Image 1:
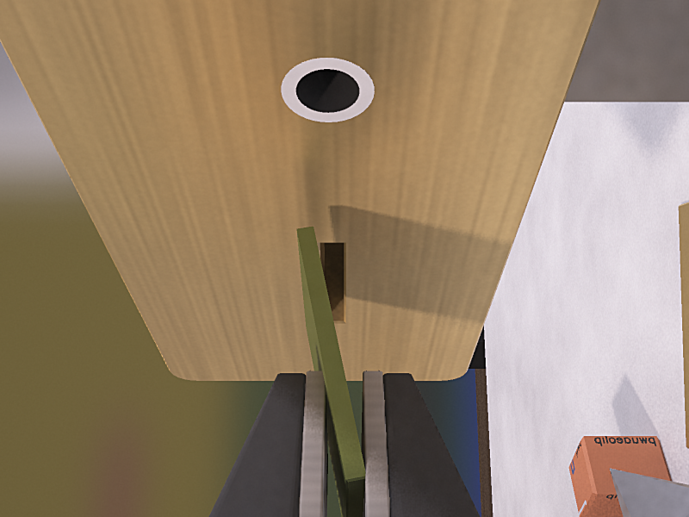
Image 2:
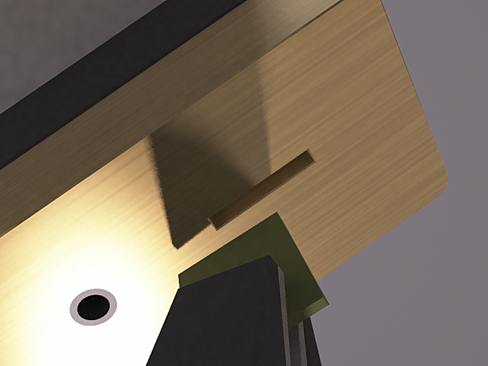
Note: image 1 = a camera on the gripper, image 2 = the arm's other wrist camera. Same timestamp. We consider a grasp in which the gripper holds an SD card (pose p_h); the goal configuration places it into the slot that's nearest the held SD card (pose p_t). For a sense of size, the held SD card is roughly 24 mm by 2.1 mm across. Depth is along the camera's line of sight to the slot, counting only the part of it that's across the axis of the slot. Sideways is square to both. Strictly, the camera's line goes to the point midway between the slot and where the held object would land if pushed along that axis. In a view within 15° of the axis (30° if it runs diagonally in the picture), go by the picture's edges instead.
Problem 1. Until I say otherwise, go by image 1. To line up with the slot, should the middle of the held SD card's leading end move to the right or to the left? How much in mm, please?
right, 3.4 mm
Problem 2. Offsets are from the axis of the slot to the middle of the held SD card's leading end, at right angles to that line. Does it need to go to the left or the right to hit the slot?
right
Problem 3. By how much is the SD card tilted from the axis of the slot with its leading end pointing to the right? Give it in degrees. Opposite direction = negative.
-10.7
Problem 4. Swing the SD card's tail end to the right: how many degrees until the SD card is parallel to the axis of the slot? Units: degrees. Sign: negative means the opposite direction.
-10.7
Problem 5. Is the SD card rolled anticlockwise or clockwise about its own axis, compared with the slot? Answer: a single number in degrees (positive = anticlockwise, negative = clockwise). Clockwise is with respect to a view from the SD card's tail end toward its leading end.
0.0
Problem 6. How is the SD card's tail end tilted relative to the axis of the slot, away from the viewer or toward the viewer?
toward
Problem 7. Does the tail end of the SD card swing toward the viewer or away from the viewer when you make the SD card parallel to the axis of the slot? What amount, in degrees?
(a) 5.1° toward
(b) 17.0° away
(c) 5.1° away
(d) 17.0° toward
c
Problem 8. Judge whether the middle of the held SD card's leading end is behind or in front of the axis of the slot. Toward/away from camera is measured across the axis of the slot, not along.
in front
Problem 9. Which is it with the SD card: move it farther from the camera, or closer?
Move it farther from the camera, 12.1 mm.
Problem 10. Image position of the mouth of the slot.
x=333, y=286
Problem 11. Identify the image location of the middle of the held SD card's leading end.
x=309, y=280
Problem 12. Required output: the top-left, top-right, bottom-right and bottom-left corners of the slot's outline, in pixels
x=319, y=243, x=344, y=243, x=344, y=322, x=323, y=322
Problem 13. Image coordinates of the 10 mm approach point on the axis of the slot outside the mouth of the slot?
x=332, y=347
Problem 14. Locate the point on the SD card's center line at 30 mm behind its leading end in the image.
x=352, y=498
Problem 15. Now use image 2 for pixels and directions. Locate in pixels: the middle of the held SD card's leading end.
x=229, y=246
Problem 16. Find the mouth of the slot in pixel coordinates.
x=262, y=189
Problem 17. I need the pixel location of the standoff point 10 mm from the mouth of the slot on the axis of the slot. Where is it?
x=280, y=212
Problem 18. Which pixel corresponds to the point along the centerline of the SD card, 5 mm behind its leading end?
x=233, y=258
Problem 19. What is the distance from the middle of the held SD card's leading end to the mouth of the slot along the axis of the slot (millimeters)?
5.6 mm
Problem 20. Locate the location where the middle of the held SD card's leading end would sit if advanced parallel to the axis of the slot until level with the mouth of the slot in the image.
x=221, y=232
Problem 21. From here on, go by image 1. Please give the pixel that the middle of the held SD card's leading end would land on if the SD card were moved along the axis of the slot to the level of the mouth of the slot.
x=310, y=244
